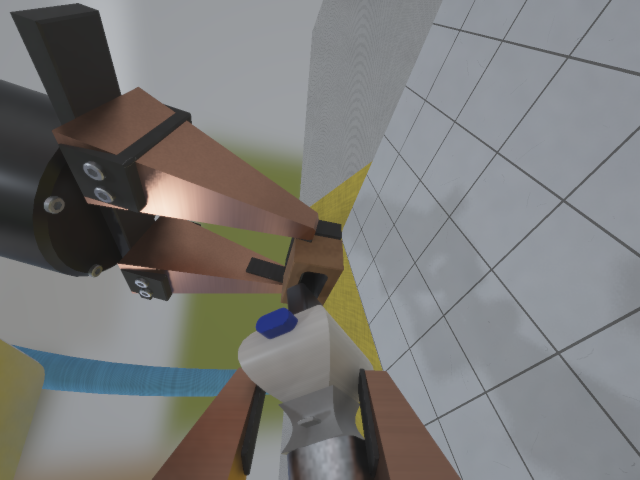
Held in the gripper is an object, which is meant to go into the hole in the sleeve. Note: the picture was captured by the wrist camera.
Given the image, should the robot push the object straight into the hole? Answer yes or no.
No. Swing the object's rear end 10 degrees to the left and 7 degrees further from the camera, pivoting on its leading end. Twist it 39 degrees clockwise, as seen from its rear end. Shift the object 1.4 mm to the right and 1.6 mm nearer to the camera. Then slide it straight in.

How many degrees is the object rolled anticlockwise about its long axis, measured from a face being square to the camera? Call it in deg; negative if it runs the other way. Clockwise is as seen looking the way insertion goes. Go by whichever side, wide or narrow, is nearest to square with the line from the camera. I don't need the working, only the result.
21

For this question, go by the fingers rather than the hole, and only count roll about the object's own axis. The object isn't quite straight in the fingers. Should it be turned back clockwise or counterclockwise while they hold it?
It should be turned back clockwise, 26 degrees.

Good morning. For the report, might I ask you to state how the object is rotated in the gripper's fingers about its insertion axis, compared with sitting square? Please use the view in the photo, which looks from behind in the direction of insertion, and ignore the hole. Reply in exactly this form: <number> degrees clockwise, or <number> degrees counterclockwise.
26 degrees counterclockwise

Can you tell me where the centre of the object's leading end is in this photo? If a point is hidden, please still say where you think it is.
[305, 297]

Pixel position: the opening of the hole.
[309, 288]

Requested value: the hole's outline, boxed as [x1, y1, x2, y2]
[294, 272, 326, 301]

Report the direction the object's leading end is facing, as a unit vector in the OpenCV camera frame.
[-0.17, -0.66, 0.73]

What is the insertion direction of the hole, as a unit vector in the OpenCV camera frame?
[0.01, -0.75, 0.67]

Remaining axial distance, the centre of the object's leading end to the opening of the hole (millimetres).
3.3 mm

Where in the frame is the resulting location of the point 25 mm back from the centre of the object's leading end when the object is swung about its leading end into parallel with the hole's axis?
[301, 369]

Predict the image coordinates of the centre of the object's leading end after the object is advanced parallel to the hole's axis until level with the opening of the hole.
[305, 290]
